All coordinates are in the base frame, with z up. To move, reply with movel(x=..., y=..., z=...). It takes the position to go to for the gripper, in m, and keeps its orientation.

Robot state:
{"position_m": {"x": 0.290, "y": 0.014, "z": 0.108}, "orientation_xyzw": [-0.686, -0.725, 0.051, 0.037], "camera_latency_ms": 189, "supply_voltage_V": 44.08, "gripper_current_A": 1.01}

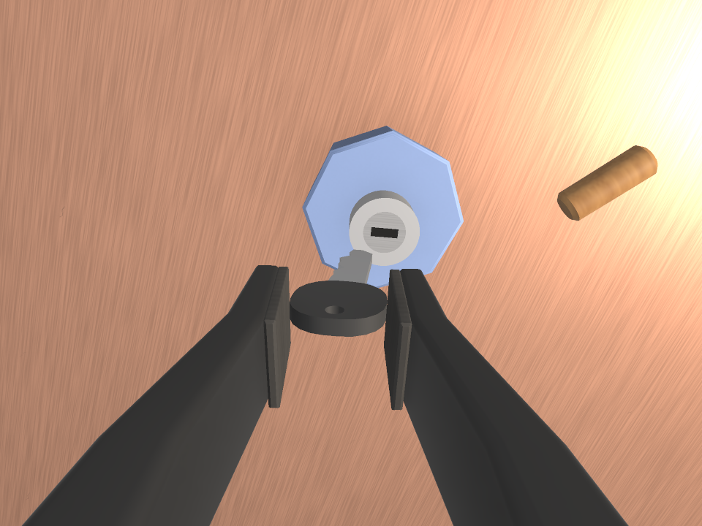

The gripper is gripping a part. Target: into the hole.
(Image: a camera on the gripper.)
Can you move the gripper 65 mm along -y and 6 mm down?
movel(x=0.290, y=-0.051, z=0.102)
